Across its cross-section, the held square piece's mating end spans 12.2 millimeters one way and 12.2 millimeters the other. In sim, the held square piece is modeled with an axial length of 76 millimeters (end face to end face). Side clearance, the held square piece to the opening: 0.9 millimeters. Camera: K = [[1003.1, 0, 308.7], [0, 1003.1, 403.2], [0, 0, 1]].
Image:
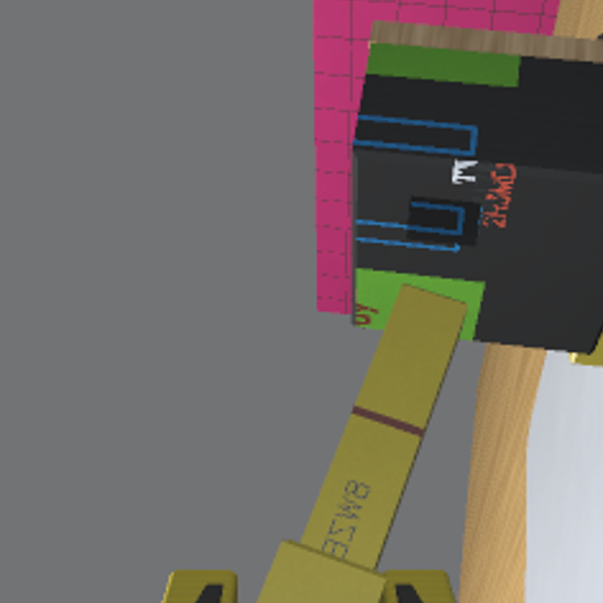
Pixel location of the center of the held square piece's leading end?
x=432, y=308
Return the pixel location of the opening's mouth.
x=444, y=221
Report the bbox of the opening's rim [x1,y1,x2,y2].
[406, 195, 484, 246]
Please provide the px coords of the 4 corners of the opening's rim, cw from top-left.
x=410, y=195, x=484, y=203, x=476, y=246, x=406, y=239
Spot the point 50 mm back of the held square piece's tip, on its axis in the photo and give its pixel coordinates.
x=339, y=556
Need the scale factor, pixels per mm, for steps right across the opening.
5.2
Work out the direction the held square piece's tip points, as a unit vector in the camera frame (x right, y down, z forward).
[0.35, -0.84, 0.40]
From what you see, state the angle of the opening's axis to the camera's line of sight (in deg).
53 degrees
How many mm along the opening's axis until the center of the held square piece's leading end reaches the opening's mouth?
22 mm
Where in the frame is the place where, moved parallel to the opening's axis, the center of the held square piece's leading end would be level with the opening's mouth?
x=444, y=212
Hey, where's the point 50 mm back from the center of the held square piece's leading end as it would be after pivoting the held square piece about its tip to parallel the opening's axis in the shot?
x=399, y=571
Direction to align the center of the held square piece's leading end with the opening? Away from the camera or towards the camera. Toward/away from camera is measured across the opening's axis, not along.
Away
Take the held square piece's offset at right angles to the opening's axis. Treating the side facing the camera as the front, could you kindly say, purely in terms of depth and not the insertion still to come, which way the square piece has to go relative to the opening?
Toward the back
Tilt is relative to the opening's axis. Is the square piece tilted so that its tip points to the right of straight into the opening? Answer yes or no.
yes
